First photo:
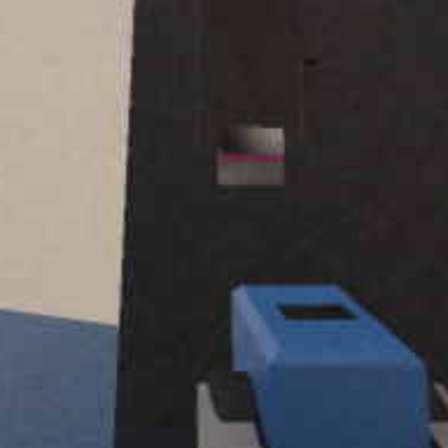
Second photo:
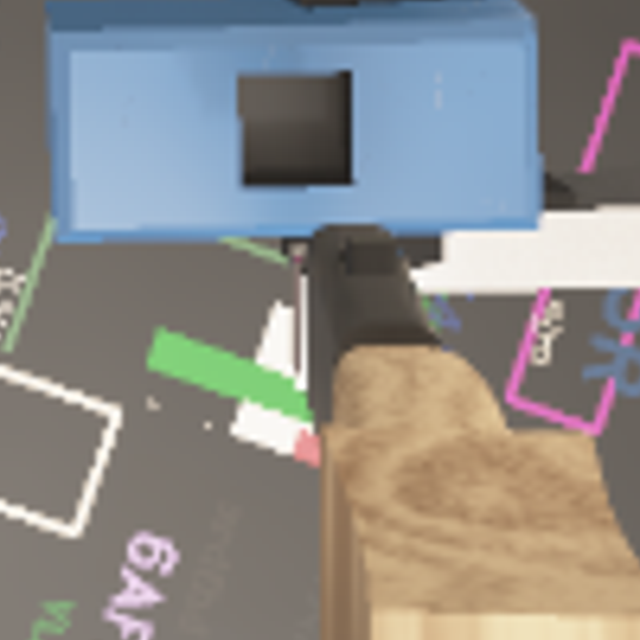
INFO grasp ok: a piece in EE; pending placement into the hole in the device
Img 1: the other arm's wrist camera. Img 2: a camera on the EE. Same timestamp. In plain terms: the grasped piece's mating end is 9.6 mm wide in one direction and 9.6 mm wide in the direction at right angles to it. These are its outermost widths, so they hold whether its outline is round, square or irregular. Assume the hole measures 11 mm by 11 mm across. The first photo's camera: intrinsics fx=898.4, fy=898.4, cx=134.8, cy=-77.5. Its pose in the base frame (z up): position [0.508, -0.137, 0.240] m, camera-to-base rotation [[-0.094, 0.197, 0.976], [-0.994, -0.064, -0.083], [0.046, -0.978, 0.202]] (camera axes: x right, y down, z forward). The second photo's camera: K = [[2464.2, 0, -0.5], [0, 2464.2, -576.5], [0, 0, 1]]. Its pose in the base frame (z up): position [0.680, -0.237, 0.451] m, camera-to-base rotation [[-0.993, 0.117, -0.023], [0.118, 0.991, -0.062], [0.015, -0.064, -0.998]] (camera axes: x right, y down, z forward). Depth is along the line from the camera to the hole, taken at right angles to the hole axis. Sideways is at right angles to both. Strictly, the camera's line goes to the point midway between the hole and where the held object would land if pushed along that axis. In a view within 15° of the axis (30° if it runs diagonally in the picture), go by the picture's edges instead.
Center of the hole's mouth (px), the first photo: (315, 311)
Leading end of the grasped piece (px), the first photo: (249, 185)
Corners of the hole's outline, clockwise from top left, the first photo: (274, 304), (342, 304), (358, 319), (286, 319)
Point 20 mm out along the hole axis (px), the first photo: (310, 179)
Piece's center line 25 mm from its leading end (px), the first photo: (248, 28)
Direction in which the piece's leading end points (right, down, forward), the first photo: [-0.02, 0.97, -0.25]
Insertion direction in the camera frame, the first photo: [0.00, 0.98, -0.21]
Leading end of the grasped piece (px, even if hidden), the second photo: (345, 301)
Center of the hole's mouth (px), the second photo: (295, 130)
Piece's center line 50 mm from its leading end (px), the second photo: (423, 532)
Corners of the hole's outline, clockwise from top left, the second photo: (237, 74), (350, 71), (353, 185), (240, 189)
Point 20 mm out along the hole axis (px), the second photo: (325, 191)
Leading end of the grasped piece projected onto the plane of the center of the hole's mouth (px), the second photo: (314, 233)
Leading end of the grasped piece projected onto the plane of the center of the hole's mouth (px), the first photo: (252, 314)

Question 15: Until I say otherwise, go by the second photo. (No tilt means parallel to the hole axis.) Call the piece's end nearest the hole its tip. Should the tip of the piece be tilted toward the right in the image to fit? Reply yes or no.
no

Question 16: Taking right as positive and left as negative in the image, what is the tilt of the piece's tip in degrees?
2°

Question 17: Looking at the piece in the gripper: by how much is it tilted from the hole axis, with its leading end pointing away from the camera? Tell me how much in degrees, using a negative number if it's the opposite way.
2

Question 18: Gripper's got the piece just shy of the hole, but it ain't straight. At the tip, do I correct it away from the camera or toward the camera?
Toward

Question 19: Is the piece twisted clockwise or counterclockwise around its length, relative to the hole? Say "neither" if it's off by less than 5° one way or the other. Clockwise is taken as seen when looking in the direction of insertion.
neither

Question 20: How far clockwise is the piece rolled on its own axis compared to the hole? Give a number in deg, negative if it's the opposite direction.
2

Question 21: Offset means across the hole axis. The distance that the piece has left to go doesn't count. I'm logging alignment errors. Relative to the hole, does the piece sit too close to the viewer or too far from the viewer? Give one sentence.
It sits too far from the viewer.

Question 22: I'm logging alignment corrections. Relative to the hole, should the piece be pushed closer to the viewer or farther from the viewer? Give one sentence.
It should be pushed closer to the viewer.

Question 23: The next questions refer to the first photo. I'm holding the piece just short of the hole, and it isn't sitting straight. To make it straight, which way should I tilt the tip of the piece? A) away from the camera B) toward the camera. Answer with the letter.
A
